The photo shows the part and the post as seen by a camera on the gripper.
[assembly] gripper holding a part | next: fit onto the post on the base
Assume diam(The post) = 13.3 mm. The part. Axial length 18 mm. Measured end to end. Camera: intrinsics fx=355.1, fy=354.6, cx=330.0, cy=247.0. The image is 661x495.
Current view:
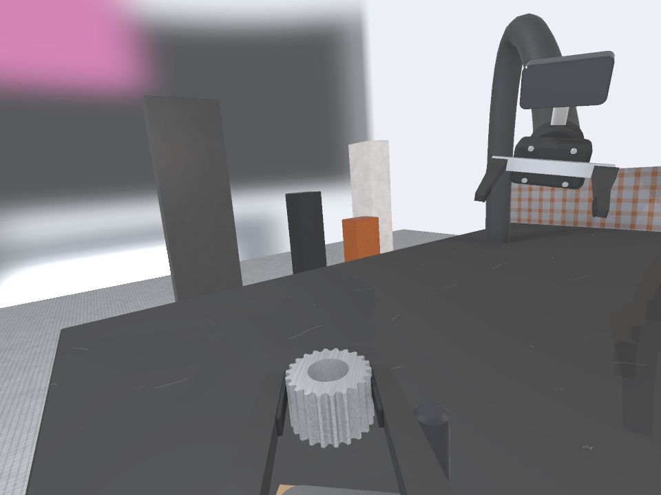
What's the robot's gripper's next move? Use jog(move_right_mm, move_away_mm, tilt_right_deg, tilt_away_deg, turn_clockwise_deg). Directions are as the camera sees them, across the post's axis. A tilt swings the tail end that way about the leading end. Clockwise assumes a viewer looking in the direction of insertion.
jog(35.2, 14.3, 0, 1, 0)
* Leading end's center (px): [332, 415]
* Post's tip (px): [430, 409]
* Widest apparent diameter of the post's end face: 28 px
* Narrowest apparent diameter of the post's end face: 17 px
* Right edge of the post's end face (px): [444, 409]
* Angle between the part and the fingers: 88.7°
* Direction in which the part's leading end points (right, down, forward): [0.08, 0.97, 0.21]
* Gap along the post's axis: 7.5 mm
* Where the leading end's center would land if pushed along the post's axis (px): [334, 435]
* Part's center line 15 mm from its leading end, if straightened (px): [329, 376]
